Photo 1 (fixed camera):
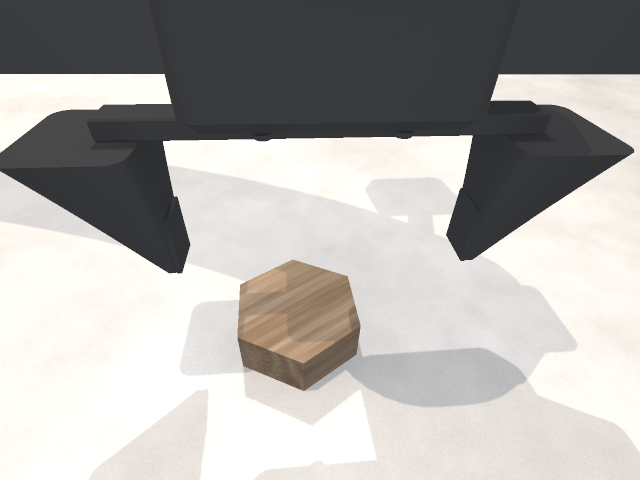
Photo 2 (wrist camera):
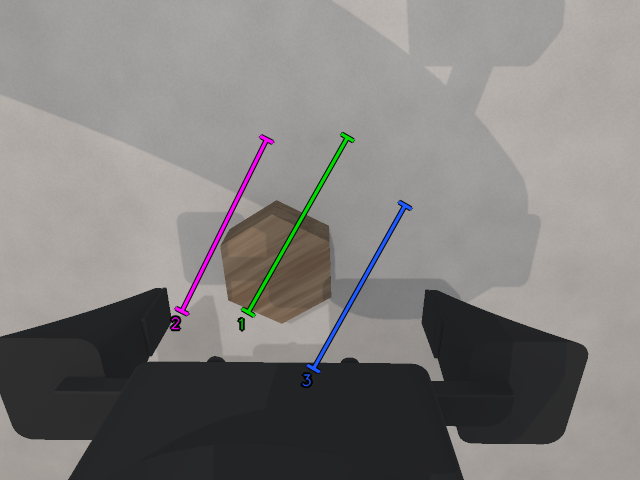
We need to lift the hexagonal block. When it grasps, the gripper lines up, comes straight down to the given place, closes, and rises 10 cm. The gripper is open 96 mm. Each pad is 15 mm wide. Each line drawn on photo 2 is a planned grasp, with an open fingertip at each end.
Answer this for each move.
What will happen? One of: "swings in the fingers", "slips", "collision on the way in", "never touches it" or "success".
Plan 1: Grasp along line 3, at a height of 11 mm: never touches it
